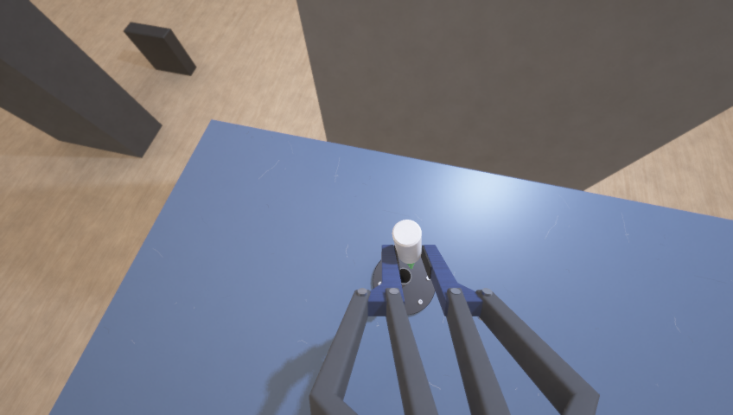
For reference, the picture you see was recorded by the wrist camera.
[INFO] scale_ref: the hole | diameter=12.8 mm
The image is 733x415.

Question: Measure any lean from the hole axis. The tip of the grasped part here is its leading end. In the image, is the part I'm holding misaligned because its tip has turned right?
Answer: Yes
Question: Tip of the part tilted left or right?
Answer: Right
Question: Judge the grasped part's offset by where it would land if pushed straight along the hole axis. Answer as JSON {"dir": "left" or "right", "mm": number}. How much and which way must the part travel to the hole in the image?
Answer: {"dir": "left", "mm": 3.3}
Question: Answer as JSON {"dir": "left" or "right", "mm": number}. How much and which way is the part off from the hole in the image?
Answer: {"dir": "right", "mm": 3.3}
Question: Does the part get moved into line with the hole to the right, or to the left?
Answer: left
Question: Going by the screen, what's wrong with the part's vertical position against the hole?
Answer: It's high
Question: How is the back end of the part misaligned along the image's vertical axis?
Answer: Tilted up
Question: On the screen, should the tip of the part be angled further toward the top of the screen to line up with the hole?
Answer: Yes
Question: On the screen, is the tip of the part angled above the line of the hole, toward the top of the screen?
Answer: No
